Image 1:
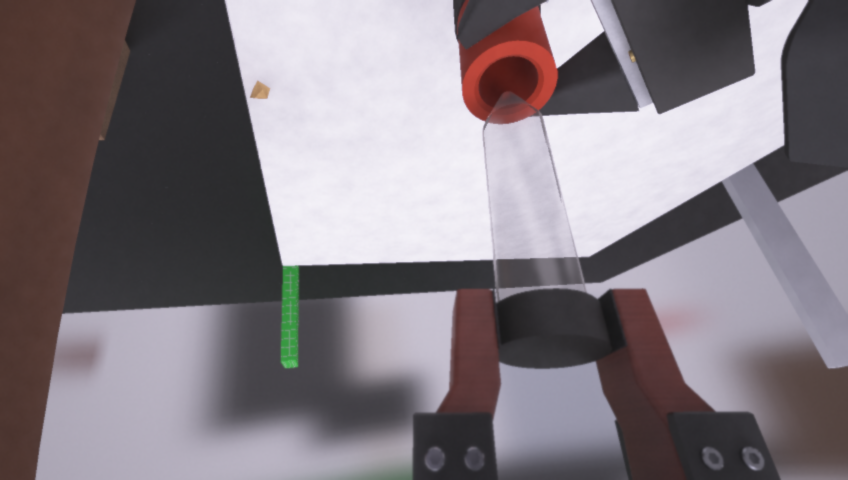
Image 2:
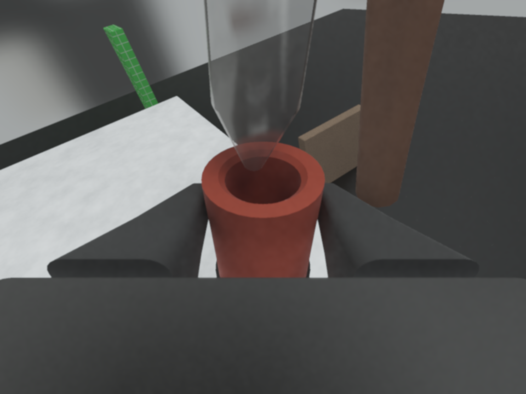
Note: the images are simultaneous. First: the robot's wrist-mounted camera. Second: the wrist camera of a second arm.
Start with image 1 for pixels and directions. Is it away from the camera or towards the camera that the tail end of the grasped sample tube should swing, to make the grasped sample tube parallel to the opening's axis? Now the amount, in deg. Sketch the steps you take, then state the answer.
Tip at [507, 97]
50 mm back along its center line: [520, 177]
If it were straight, that would be at [522, 182]
The difference has a component of 5.2 px towards the camera
At about 1.69 px/mm, that's 5.2 / 1.69 = 3.1 mm
Its tail end leans asin(3.1 / 50) = 4° that way, so its tip points away from the camera
Answer: 4° away

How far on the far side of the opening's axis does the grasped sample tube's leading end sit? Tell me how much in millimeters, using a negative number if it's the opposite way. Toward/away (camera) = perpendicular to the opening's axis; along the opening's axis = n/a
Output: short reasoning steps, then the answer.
Image 1: tip at [507, 97], opening at [508, 87]
Image 2: tip at [253, 165], opening at [262, 173]
Let g be the gap along the axis, d the offset away from image 1's camera, and s the offset to the right in image 1
s ≈ -1.3 mm
In image 1 it looks 4.1 mm out along the axis: 0.6 g + 0.8 d = 4.1
In image 2 it looks -3.3 mm across the axis (right is positive): -0.92 d - 0.38 s = -3.3
Solving: g = 1.3 mm, d = 4.1 mm
Answer: 4.1

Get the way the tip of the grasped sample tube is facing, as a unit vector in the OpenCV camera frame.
[0.03, -0.82, 0.57]

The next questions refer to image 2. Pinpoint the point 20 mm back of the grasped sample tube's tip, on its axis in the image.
[255, 110]

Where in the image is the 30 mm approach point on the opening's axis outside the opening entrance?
[262, 83]

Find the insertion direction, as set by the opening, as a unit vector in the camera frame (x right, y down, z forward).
[0.00, 0.74, 0.67]

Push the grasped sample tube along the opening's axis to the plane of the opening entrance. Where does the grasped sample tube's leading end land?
[253, 168]

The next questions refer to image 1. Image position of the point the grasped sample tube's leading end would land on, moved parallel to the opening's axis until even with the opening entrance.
[507, 95]
